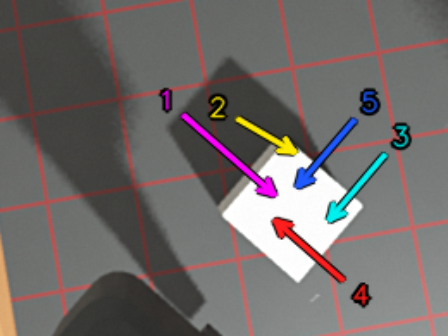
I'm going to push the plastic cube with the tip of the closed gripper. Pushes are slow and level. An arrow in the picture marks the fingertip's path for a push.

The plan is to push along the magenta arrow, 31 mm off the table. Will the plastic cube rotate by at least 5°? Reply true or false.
false
